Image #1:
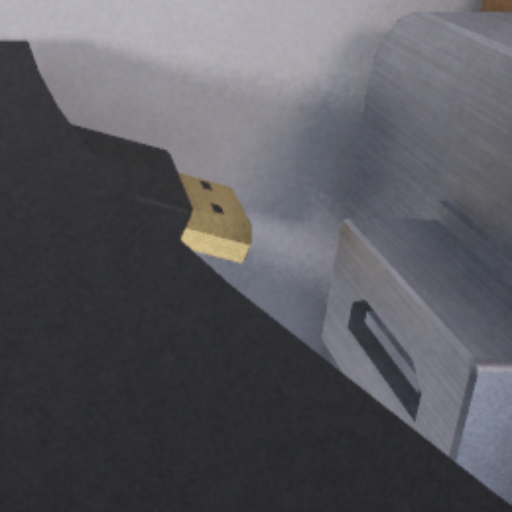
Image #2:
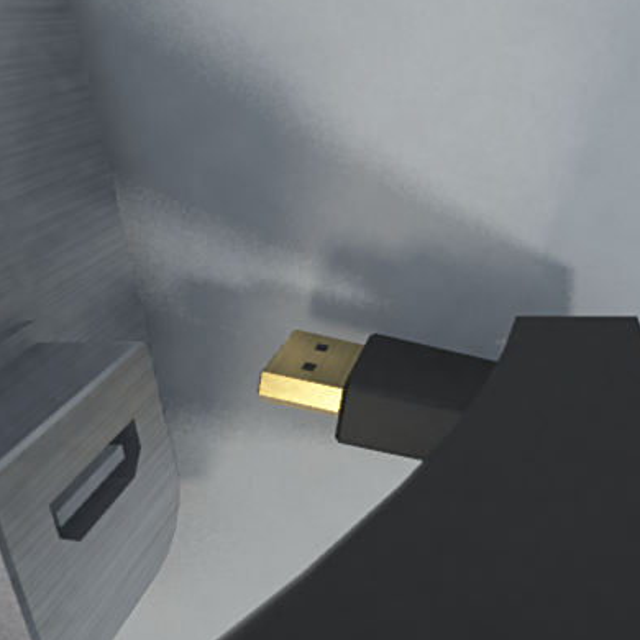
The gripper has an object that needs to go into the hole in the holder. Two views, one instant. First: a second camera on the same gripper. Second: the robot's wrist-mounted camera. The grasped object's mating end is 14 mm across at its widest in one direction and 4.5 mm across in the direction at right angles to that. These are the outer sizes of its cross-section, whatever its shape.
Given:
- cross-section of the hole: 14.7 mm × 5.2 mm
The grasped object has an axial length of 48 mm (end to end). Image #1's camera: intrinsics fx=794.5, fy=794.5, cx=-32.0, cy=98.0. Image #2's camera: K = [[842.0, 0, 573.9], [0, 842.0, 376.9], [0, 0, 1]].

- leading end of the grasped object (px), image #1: (236, 219)
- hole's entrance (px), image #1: (382, 349)
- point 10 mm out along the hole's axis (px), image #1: (282, 347)
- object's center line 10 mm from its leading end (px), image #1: (163, 200)
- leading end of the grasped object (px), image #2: (275, 366)
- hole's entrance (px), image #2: (102, 482)
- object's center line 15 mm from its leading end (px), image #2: (404, 395)
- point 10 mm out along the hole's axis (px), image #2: (217, 481)
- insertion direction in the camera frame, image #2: [-1.00, 0.01, -0.02]
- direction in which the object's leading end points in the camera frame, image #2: [-0.96, -0.23, -0.14]
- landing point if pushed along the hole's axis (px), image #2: (213, 366)
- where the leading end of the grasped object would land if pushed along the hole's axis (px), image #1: (290, 220)

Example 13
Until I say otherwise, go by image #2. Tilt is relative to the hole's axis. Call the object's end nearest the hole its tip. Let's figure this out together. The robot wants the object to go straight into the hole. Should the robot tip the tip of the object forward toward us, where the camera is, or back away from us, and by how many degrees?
Back away from us, 7.9 degrees.

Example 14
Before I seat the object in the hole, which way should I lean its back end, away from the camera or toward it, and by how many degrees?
Toward the camera, by 7.9 degrees.

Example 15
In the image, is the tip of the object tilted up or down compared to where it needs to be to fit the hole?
up

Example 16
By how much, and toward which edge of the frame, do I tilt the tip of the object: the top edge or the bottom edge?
13.2° toward the bottom edge

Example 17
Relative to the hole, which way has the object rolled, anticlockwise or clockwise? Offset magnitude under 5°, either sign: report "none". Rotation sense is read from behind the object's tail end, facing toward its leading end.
none

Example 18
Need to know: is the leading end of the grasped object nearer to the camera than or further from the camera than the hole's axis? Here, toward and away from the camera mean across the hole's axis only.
further

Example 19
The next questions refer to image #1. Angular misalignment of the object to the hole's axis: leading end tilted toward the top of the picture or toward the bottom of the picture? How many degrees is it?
down, 13.4°

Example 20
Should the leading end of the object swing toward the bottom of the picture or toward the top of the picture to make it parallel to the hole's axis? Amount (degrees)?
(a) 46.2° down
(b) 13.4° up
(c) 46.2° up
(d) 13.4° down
b
